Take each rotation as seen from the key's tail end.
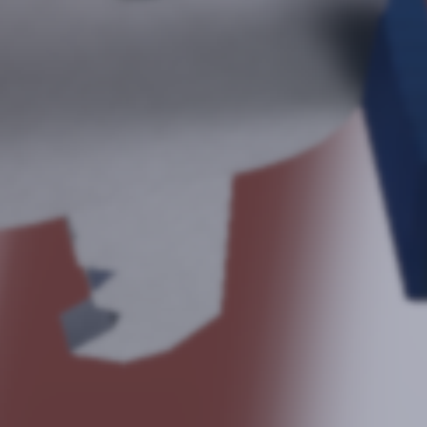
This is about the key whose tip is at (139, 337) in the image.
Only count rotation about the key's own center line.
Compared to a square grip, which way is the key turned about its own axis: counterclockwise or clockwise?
Counterclockwise
